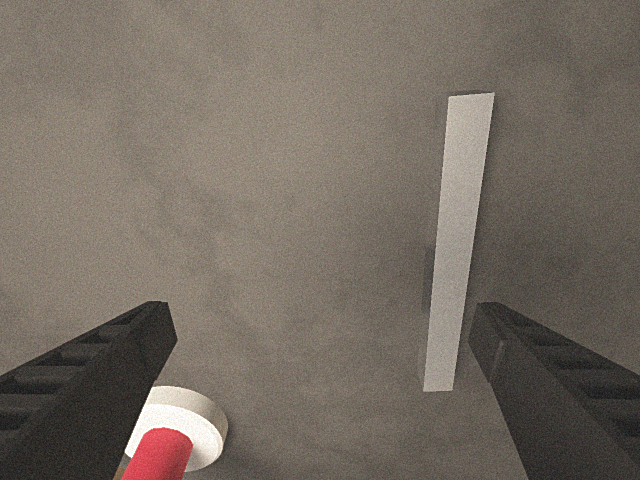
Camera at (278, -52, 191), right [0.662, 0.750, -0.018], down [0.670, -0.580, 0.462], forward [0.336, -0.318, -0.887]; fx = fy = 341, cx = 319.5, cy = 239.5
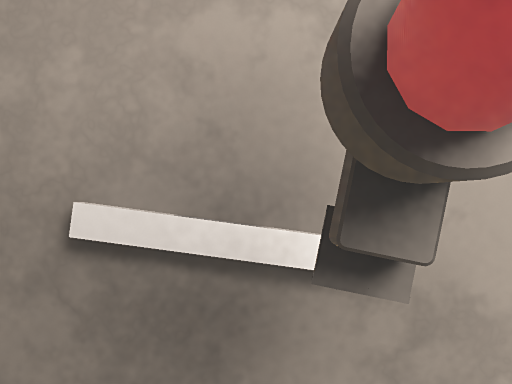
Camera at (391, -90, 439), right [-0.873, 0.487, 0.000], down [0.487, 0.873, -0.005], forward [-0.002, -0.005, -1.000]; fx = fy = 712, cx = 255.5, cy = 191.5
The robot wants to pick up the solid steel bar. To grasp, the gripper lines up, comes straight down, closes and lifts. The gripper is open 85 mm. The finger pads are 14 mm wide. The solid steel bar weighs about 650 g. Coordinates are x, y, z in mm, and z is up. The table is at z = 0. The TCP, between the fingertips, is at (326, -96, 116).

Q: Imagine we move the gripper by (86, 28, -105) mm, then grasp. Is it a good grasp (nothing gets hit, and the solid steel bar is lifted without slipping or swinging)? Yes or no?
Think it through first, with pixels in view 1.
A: Open fingertips: (380, 266) and (519, 266)
Their height above the table: 11 mm
Way in: clear.
The fingers overlap it by 9 mm from their tips.
Width at the pads: 21 mm
Once gripped, the pads press on it head-on.
Weight: about 650 g
Center of mass: (445, 267), 2 mm horizontally from the middle of where it's gripped
The pads can hold that.
Answer: Yes

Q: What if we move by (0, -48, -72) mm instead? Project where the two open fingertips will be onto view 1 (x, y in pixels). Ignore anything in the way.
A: (171, 274) and (335, 274)

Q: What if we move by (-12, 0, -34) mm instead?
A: (182, 238) and (418, 237)
